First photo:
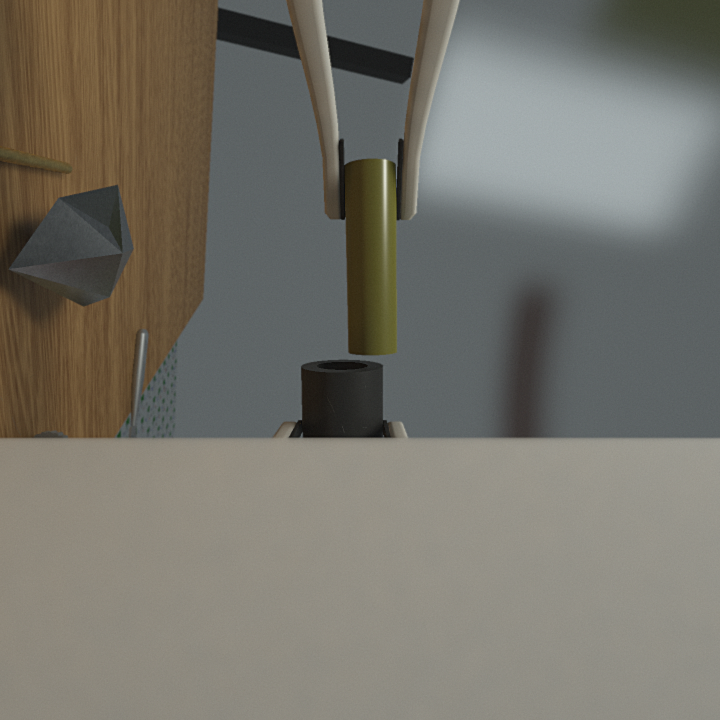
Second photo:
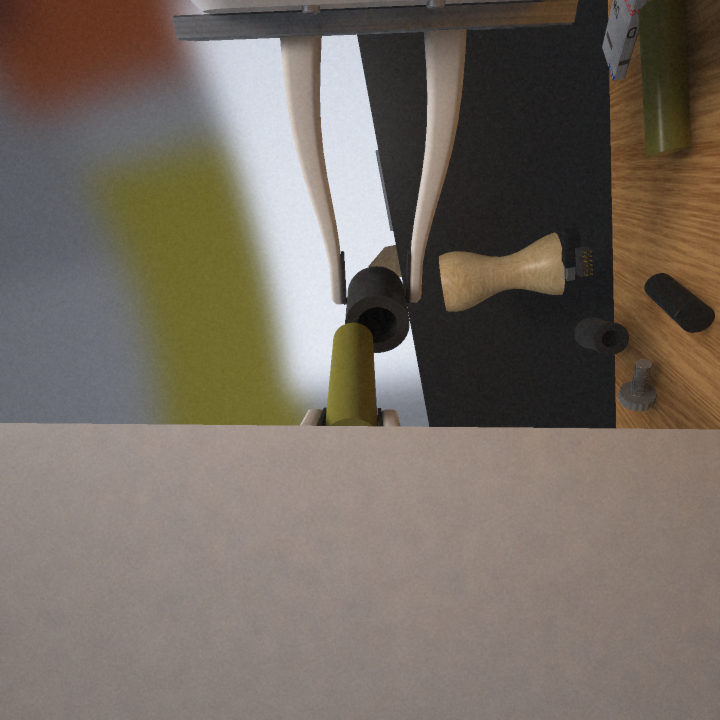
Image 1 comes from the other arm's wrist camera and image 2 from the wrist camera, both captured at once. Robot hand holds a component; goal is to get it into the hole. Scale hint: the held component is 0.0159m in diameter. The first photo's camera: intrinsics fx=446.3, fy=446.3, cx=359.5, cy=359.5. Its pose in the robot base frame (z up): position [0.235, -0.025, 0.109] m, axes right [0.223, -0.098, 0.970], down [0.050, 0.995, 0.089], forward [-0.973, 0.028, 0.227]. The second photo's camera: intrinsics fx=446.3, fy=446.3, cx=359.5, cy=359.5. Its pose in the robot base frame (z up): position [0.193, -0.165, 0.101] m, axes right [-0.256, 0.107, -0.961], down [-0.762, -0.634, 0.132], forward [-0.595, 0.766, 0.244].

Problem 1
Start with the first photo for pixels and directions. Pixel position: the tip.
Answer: (372, 352)

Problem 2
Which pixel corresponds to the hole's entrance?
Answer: (342, 365)

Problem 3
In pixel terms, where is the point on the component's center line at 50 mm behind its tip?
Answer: (370, 191)

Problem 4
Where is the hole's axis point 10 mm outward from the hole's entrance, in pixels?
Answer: (342, 334)

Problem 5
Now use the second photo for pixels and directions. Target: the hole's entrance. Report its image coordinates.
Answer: (377, 325)

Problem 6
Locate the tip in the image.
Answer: (353, 340)

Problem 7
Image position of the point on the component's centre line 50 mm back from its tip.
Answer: (351, 422)

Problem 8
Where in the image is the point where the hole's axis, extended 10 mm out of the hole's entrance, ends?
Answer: (377, 337)

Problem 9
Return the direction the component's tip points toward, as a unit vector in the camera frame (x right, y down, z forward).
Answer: [0.00, -0.54, 0.84]

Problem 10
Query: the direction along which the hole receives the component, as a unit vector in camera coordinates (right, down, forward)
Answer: [0.01, -0.54, 0.84]

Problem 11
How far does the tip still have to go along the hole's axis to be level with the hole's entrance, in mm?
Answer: 4 mm

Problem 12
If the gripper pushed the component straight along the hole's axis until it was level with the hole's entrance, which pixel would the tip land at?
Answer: (353, 335)

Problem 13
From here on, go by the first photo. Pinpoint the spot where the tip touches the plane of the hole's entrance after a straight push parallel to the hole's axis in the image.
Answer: (372, 363)

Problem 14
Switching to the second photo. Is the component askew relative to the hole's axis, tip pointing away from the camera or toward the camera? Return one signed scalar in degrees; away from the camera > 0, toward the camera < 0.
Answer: 0

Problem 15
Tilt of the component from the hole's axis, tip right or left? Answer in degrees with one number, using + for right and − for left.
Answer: -1

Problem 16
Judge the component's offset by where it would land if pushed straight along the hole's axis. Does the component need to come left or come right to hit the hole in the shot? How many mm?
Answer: Right, 10 mm

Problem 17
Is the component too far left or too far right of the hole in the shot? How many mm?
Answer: Left, 10 mm

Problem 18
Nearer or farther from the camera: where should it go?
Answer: nearer

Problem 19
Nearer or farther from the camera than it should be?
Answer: farther

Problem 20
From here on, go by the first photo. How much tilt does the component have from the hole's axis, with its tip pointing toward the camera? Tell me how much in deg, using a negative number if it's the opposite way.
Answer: 0
